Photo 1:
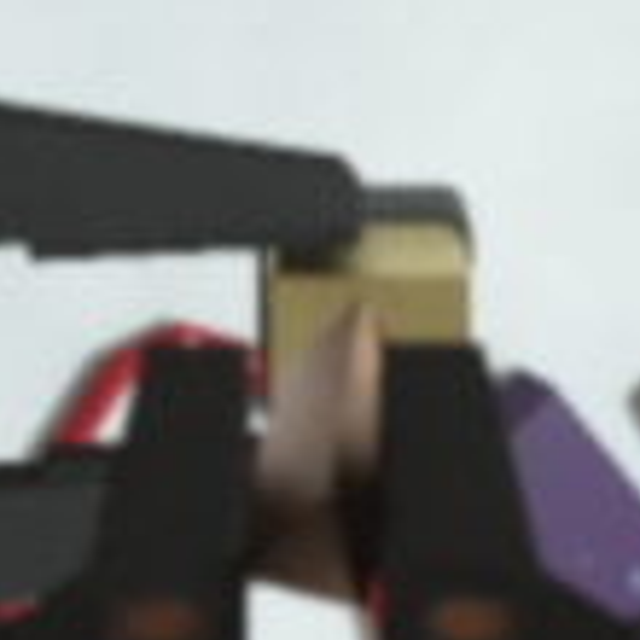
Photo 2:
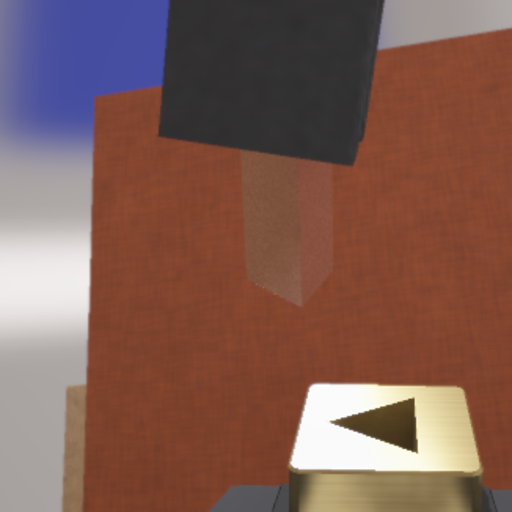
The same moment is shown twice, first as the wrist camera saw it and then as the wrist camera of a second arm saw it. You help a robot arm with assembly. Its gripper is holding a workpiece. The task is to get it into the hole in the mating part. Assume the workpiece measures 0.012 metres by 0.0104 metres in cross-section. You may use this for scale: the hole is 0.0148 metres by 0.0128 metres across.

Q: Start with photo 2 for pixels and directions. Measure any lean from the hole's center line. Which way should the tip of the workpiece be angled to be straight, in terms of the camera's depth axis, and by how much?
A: Toward the camera, 5°
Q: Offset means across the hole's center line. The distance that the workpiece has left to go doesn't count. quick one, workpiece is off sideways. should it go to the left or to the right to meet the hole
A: to the right
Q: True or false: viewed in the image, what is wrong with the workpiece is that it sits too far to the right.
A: False
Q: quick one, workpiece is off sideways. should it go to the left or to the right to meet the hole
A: to the right
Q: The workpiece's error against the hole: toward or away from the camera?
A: Toward
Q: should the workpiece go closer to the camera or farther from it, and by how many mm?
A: farther from the camera, 2 mm
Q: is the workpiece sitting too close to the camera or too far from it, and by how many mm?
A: too close to the camera, 2 mm
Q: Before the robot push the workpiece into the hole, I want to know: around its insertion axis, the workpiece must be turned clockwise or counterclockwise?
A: Counterclockwise
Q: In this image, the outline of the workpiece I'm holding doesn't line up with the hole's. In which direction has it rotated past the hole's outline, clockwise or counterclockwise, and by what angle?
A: Clockwise, 14°.
